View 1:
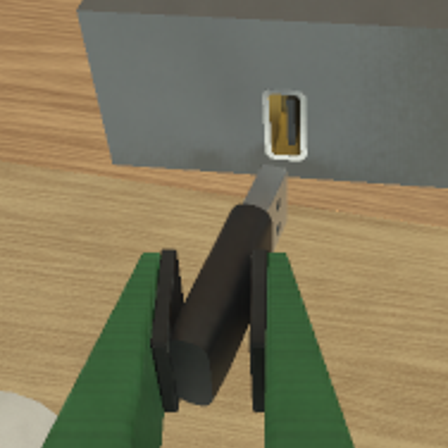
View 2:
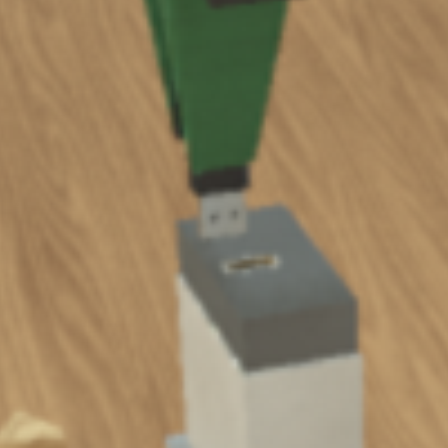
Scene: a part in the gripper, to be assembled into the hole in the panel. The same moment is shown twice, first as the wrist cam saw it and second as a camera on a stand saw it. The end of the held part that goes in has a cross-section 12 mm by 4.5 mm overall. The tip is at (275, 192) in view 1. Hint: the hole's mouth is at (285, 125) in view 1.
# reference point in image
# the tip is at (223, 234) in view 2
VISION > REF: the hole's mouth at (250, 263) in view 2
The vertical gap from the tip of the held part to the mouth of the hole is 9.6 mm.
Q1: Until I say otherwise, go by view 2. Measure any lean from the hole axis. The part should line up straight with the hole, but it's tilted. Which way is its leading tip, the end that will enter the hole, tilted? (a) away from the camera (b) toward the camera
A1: b
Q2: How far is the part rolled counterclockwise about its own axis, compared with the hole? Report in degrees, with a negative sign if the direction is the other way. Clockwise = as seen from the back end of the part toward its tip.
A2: -1.9
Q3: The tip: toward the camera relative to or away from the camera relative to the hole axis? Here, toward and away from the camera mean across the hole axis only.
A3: toward
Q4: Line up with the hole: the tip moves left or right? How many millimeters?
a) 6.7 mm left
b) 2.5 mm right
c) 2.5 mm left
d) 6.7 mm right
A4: d
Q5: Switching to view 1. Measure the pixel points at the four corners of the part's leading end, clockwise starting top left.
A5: (262, 162), (288, 168), (287, 221), (263, 216)
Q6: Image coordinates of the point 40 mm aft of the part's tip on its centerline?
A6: (191, 371)
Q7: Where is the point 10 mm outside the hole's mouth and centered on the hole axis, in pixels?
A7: (276, 163)
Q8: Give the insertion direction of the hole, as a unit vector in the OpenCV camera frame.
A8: [0.14, -0.76, 0.63]
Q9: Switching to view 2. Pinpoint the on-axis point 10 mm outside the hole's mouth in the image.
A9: (248, 230)
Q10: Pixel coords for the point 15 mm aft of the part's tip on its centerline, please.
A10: (219, 179)
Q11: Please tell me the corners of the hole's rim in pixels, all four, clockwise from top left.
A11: (224, 263), (270, 255), (276, 264), (230, 271)
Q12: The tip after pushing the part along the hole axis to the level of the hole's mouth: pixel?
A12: (225, 267)
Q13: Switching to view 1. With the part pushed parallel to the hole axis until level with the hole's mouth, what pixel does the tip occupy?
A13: (283, 156)
